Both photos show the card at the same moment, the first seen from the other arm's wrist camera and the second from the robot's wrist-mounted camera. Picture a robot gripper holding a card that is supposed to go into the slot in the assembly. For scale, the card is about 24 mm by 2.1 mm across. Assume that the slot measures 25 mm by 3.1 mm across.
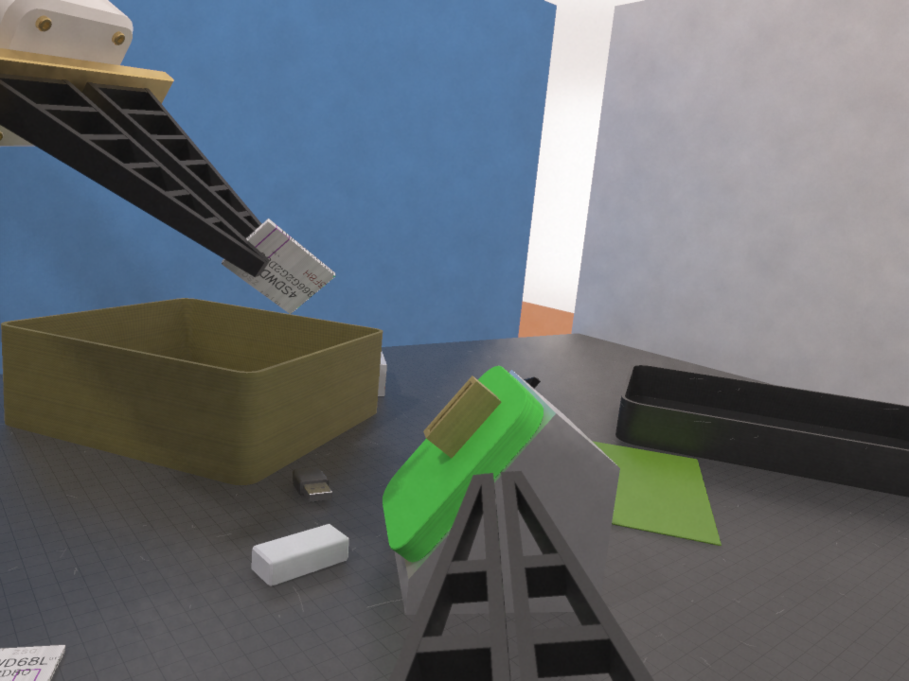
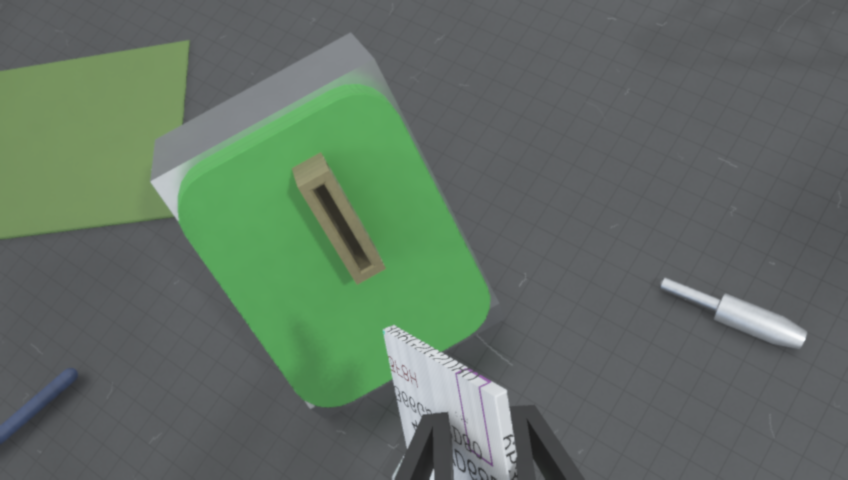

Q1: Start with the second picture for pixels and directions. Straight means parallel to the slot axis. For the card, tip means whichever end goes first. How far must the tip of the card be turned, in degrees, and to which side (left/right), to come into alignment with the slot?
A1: 19 degrees, right
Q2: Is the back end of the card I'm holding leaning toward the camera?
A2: Yes.
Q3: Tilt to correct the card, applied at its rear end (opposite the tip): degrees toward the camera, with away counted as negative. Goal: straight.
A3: -4°
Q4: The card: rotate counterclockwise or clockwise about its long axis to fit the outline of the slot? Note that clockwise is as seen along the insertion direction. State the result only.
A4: Counterclockwise
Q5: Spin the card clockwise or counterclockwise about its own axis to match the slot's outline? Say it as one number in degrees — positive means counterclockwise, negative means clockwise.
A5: +19
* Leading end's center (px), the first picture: (312, 294)
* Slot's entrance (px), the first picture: (449, 406)
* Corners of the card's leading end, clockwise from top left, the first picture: (290, 311), (335, 273), (335, 276), (290, 314)
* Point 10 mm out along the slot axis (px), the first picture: (430, 391)
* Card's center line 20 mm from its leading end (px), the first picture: (271, 262)
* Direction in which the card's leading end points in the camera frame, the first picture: [0.62, 0.53, 0.58]
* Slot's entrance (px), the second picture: (343, 229)
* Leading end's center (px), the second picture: (400, 390)
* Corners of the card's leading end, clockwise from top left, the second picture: (382, 329), (393, 324), (417, 447), (407, 452)
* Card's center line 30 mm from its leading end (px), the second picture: (504, 462)
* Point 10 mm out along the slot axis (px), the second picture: (350, 246)
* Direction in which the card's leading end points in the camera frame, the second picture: [-0.51, -0.20, 0.83]
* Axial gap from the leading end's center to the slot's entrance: 69.3 mm
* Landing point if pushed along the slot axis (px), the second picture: (338, 231)
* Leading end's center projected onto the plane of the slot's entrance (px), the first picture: (449, 405)
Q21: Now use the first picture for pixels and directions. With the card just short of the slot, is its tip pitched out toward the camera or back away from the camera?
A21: Back away from the camera
